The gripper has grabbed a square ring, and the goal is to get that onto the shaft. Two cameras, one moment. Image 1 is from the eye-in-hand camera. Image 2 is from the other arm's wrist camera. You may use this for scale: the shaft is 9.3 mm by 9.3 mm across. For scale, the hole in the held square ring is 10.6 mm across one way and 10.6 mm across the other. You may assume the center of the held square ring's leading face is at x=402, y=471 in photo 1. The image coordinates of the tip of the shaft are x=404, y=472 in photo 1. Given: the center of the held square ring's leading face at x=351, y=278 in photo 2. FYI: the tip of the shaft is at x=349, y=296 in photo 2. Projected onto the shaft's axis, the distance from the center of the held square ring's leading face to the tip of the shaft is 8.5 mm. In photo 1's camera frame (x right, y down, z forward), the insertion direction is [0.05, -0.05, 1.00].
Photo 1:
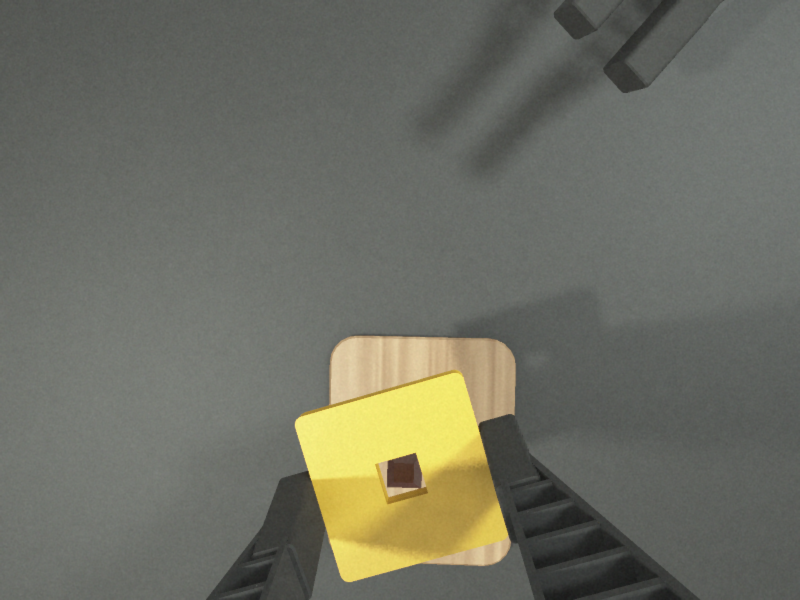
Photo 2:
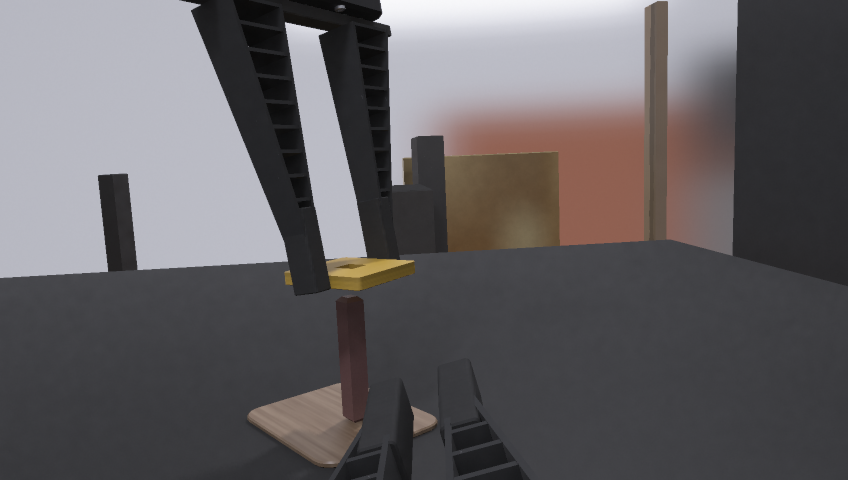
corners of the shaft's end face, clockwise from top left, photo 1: x=394, y=462, x=414, y=463, x=413, y=483, x=394, y=482
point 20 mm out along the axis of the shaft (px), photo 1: x=400, y=496
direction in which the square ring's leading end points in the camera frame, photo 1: [0.04, -0.05, 1.00]
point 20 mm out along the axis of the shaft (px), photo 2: x=346, y=253
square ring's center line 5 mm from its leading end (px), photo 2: x=350, y=267
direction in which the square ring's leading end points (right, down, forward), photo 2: [0.05, 0.99, 0.13]
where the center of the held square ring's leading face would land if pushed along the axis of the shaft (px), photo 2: x=352, y=296
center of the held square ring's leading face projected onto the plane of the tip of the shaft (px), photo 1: x=404, y=462

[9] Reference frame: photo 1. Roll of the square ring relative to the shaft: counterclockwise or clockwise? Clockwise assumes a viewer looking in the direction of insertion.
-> counterclockwise

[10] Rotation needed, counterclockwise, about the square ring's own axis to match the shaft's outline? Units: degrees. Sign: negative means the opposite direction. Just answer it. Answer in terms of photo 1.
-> -17

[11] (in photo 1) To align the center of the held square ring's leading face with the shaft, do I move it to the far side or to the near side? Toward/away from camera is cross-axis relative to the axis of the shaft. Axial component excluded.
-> far side

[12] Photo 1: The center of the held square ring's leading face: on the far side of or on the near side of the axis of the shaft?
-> near side

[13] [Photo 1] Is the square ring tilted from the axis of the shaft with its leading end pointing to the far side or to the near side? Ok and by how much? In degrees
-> 0°

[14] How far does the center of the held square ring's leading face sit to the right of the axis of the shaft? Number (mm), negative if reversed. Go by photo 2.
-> 1.5
